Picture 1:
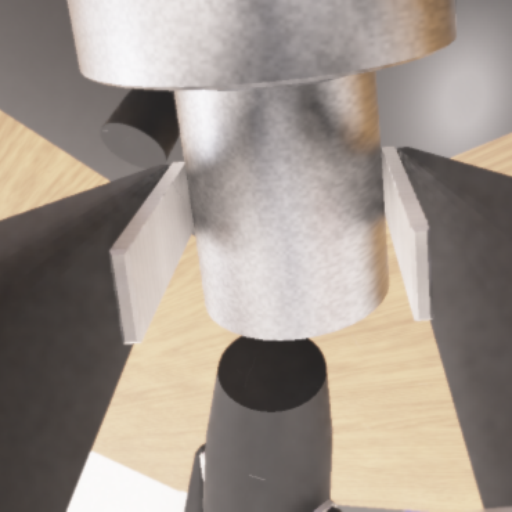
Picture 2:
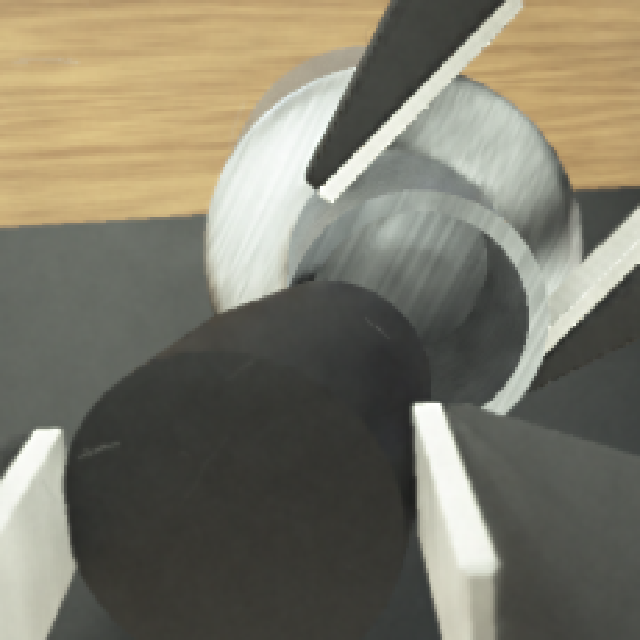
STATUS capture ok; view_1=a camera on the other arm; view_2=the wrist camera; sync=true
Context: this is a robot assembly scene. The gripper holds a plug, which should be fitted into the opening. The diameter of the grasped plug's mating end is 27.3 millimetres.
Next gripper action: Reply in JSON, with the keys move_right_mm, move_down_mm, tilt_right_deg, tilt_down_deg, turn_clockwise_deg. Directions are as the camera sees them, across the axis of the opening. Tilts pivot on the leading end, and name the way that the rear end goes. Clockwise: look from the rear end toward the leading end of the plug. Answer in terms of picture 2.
{"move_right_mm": 11.4, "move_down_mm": -0.8, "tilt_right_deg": 13, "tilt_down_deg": -2, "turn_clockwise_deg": 0}

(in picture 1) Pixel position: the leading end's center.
(272, 366)

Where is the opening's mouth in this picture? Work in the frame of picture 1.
(297, 285)

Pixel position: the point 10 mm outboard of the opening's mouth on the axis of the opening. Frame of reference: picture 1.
(302, 334)

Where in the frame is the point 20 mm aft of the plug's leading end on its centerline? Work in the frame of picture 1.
(269, 435)

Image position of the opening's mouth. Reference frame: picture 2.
(417, 322)

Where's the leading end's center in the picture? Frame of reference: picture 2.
(330, 379)

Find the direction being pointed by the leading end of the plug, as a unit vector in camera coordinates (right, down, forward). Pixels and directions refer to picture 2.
[0.17, -0.30, 0.94]

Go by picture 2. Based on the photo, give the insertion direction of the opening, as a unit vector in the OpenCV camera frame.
[-0.05, -0.28, 0.96]

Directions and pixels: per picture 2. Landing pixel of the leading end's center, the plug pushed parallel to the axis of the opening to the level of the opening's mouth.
(327, 330)

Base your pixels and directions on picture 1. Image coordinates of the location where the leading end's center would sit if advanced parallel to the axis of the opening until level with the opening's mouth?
(260, 266)
